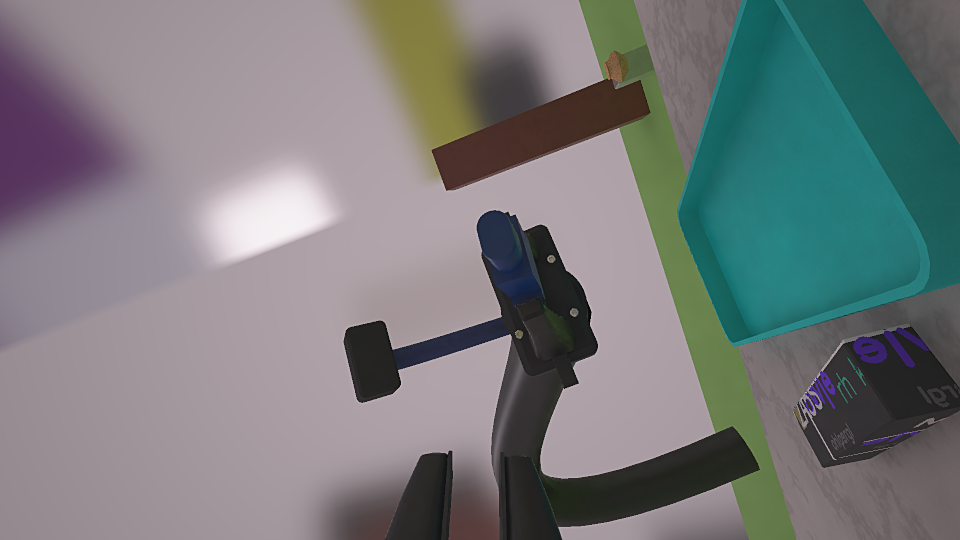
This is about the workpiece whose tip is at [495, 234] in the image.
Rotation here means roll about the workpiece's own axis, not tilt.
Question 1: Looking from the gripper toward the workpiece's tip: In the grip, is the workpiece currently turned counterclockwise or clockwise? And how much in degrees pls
Counterclockwise, 6 degrees
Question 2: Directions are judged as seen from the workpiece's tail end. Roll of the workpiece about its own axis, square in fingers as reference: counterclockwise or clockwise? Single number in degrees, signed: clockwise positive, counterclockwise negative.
-6
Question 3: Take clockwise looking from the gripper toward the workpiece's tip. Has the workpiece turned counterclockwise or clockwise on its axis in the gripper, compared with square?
Counterclockwise
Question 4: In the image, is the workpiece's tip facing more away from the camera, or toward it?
Toward
